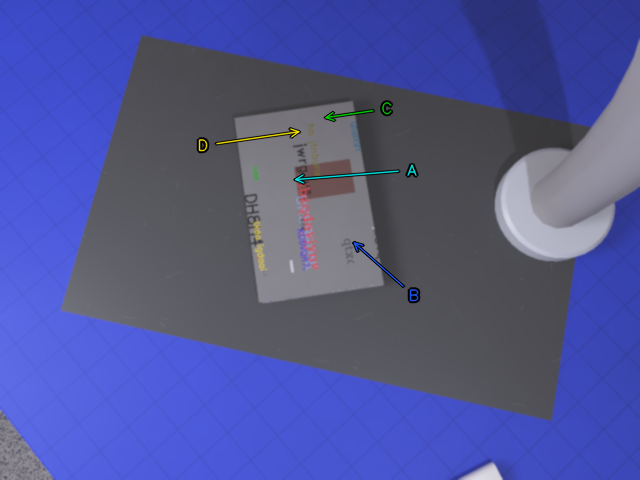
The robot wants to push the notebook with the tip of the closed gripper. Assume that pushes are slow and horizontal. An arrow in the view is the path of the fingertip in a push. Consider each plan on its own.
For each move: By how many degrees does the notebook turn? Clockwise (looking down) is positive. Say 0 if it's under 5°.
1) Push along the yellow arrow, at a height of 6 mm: 26
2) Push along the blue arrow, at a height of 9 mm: 11
